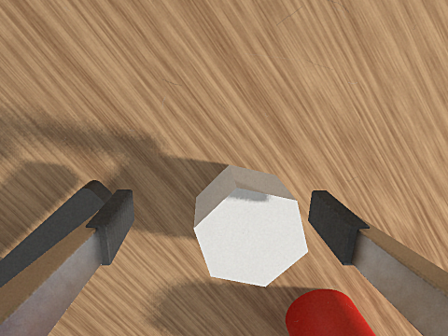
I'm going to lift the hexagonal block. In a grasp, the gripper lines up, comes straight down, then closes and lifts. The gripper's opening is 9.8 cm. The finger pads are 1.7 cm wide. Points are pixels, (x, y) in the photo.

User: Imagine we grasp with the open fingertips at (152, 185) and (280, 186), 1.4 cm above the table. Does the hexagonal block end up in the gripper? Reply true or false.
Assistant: false
